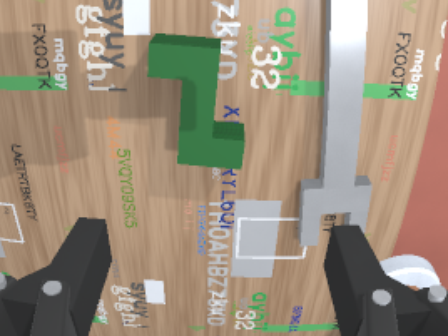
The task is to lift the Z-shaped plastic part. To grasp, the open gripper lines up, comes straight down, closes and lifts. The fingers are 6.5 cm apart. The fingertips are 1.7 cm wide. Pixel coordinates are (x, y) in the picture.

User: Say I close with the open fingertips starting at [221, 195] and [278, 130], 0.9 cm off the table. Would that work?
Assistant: No
